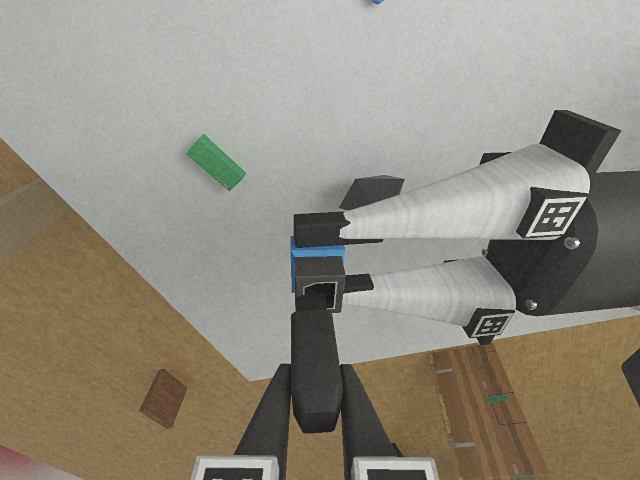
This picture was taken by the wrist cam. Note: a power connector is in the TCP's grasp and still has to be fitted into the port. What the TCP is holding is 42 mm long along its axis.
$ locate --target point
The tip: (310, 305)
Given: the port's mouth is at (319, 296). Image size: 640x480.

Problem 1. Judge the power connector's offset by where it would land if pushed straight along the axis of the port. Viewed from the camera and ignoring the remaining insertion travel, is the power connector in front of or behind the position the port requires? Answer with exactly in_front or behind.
behind
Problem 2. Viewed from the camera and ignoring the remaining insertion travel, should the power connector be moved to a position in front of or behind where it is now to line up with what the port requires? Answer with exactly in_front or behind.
in_front
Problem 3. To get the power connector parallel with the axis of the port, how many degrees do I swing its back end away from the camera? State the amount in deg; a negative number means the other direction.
2.3
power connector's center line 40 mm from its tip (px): (318, 414)
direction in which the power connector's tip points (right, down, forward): [-0.07, -0.58, 0.81]
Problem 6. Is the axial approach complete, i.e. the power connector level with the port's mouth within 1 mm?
yes
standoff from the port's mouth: 0.6 mm
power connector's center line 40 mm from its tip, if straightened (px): (317, 417)
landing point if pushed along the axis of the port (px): (310, 304)
